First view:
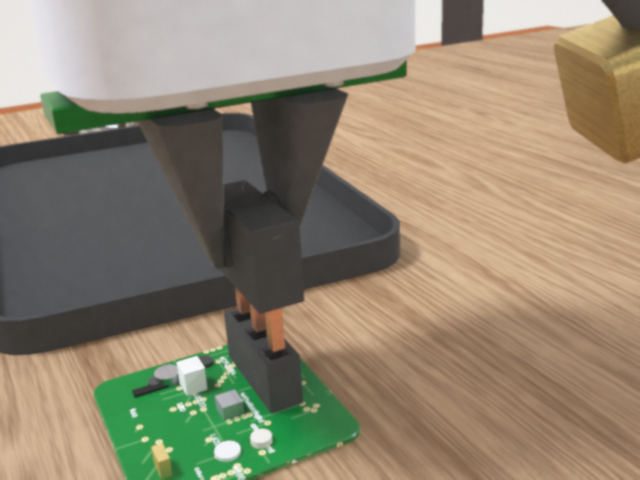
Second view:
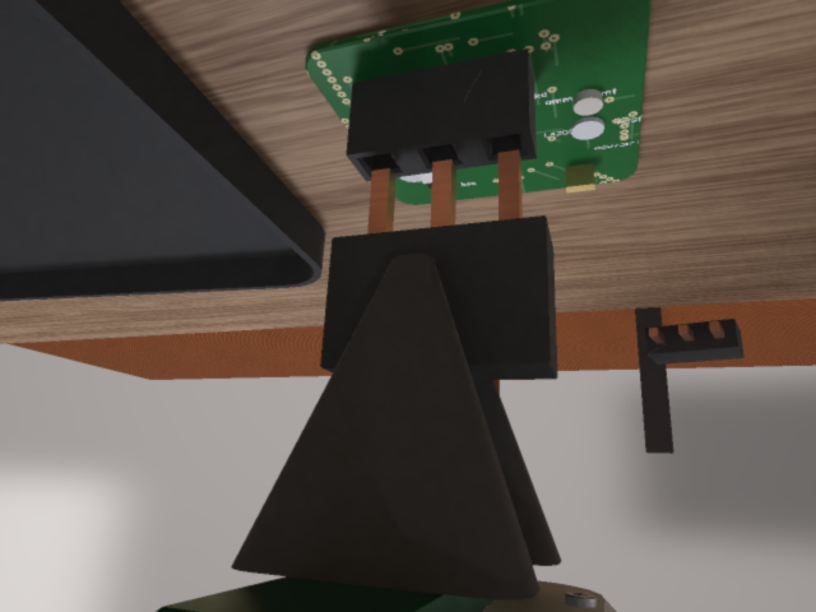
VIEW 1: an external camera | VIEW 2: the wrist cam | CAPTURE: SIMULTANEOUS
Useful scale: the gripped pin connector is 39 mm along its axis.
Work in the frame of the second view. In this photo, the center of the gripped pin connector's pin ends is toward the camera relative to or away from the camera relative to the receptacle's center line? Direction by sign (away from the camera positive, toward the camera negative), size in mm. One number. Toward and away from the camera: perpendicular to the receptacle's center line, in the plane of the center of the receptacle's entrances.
-0.2

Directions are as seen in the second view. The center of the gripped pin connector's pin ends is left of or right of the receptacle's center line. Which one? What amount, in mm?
Right, 0.9 mm

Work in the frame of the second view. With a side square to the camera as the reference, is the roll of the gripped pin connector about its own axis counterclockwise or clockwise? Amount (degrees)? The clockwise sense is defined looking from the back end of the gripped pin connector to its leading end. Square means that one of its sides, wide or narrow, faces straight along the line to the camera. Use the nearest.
Counterclockwise, 15.9°

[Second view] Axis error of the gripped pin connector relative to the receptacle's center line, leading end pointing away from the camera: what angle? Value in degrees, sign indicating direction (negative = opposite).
0.0

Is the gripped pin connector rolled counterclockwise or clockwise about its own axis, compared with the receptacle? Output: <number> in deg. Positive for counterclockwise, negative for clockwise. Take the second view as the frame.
0.0
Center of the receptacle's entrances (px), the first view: (259, 332)
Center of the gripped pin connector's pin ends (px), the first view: (260, 327)
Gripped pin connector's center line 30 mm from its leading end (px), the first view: (251, 233)
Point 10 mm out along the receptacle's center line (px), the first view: (256, 302)
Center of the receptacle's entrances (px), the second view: (440, 156)
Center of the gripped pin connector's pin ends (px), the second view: (444, 165)
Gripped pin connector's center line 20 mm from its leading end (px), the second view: (441, 266)
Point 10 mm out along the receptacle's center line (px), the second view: (438, 205)
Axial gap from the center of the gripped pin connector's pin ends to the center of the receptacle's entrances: 2.0 mm
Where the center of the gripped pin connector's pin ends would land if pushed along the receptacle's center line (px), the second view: (445, 156)
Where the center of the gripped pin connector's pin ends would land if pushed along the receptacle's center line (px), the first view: (260, 333)

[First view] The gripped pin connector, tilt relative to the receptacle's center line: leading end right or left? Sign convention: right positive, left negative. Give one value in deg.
0.0

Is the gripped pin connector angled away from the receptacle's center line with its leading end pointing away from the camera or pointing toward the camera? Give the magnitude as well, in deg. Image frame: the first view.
0.0°
